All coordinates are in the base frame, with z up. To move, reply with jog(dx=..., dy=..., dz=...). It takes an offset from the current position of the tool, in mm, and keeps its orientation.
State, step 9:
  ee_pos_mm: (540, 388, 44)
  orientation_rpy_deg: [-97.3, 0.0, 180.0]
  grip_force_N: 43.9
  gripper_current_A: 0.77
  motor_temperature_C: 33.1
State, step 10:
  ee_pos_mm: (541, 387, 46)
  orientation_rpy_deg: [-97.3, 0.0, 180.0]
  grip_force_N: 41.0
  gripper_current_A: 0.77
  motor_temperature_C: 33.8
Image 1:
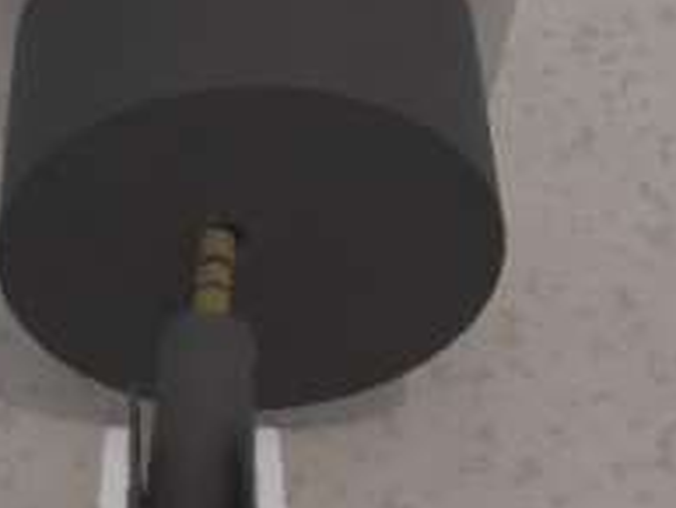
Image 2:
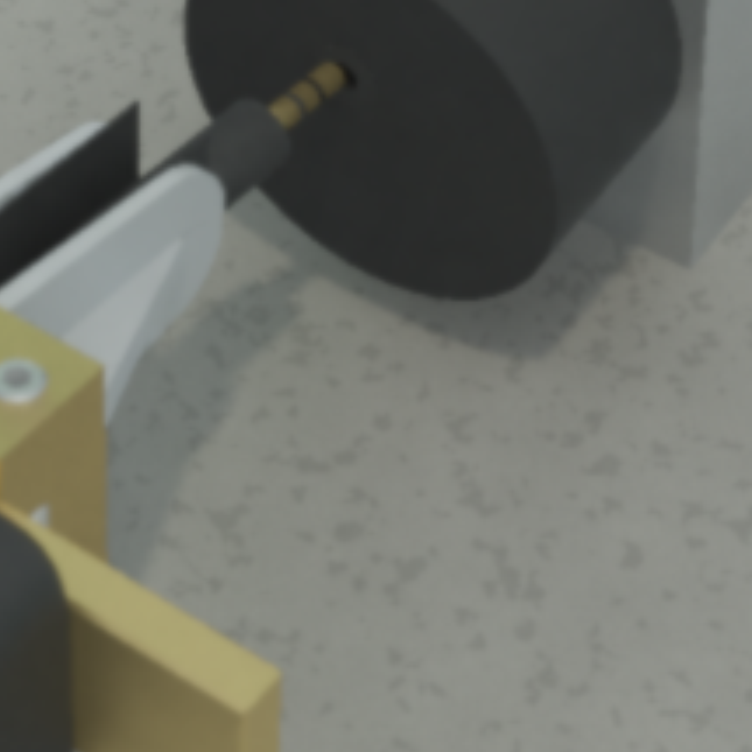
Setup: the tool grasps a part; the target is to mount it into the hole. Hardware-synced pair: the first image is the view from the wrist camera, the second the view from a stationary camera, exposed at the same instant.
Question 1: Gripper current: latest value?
0.77 A

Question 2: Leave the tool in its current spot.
jog(dx=0, dy=0, dz=0)

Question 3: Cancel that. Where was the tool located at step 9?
(540, 388, 44)
